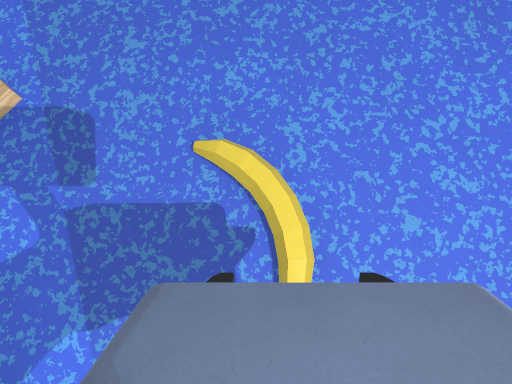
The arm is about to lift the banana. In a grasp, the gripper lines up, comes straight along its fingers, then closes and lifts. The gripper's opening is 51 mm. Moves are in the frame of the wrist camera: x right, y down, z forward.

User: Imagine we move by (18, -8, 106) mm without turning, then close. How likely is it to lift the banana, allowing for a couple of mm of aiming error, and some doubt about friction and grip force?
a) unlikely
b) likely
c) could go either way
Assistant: c

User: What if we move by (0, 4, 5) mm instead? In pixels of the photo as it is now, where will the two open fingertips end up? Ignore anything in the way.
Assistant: (234, 285) and (355, 285)

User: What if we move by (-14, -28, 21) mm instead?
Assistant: (205, 208) and (315, 207)

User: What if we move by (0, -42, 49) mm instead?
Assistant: (239, 179) and (333, 178)

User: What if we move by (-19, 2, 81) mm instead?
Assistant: (211, 250) and (293, 250)

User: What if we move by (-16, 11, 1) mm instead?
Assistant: (195, 303) and (320, 304)

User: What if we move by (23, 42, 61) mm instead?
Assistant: (279, 326) and (369, 326)

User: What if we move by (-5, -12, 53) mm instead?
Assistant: (230, 233) and (323, 233)

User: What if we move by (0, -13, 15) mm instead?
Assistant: (236, 241) and (350, 241)
